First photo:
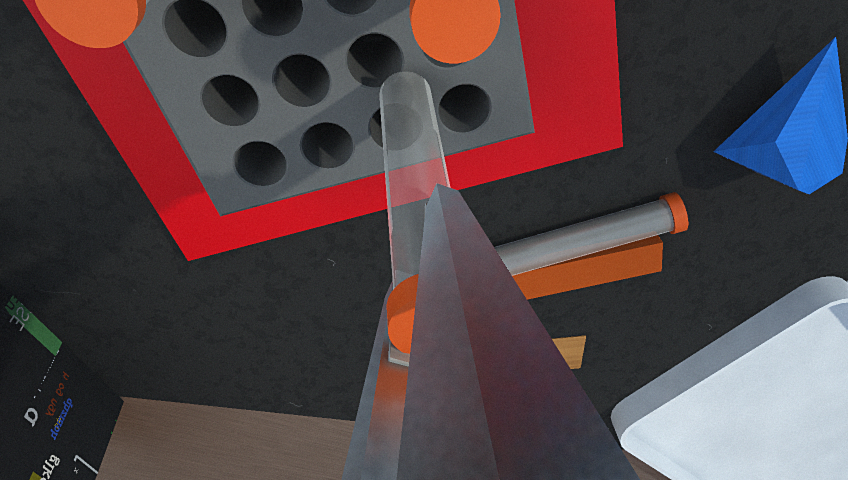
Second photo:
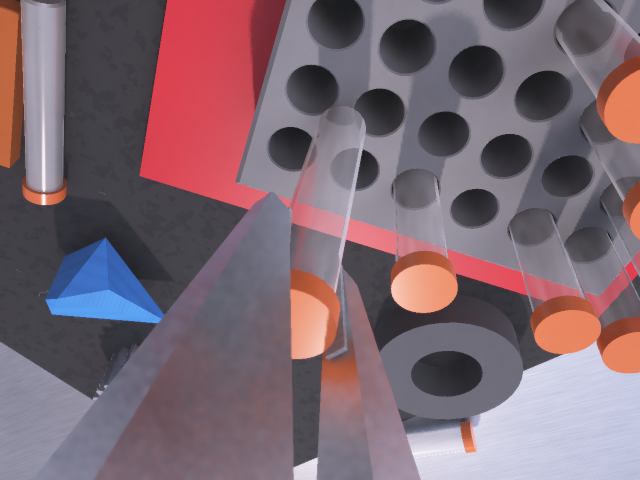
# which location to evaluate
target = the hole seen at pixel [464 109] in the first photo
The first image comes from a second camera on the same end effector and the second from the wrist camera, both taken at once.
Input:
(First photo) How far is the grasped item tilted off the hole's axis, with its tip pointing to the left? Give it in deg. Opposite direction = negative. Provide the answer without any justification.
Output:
-1.4

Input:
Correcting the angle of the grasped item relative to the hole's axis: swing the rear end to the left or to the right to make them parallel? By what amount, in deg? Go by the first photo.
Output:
1.4° right

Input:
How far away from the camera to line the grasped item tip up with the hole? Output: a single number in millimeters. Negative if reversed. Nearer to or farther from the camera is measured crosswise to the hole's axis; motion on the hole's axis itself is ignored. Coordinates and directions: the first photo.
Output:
10.6

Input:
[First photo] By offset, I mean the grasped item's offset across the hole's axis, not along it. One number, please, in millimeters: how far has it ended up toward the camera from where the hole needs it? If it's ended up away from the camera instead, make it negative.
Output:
+10.6 mm

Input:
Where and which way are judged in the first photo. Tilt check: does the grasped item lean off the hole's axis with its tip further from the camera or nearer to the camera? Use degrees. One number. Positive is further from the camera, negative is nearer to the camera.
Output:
-4.3

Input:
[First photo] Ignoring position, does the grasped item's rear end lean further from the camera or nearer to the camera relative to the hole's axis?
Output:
Further
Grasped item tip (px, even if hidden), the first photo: (405, 93)
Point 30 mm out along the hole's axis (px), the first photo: (483, 165)
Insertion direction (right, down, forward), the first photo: [-0.10, -0.59, 0.80]
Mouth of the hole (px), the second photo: (292, 149)
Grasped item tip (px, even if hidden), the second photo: (342, 126)
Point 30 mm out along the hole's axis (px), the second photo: (278, 209)
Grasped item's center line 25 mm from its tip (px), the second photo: (330, 171)
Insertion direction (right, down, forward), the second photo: [0.08, -0.61, 0.78]
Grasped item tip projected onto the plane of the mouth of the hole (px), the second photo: (342, 119)
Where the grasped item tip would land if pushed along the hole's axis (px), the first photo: (404, 87)

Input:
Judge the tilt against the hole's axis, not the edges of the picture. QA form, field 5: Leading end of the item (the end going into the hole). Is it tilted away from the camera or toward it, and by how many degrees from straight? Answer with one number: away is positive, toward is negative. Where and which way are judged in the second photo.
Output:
2.1°

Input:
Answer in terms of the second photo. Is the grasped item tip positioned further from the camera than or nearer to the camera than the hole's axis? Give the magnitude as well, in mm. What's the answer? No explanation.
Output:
12.0 mm nearer

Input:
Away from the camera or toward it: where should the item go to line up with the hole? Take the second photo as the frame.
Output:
Away from it
